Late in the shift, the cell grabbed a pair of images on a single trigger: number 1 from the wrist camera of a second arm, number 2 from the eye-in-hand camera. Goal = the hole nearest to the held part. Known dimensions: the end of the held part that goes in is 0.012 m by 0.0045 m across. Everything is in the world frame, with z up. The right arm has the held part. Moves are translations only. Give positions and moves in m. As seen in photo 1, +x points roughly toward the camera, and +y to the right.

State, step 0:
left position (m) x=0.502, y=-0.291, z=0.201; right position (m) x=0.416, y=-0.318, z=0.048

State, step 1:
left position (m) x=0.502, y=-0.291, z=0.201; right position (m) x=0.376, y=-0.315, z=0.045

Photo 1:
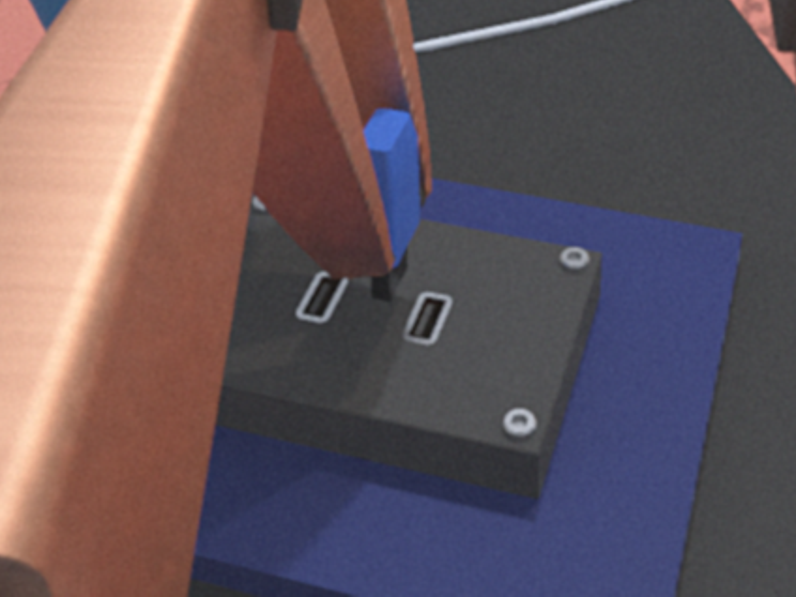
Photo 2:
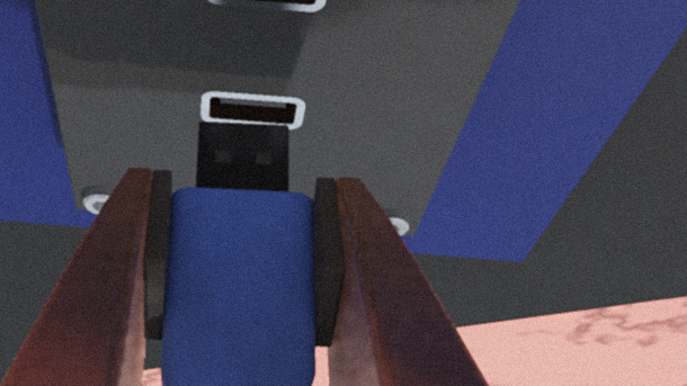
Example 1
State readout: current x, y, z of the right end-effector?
x=0.376, y=-0.315, z=0.045

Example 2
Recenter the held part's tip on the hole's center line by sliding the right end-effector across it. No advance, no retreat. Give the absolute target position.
x=0.377, y=-0.307, z=0.045
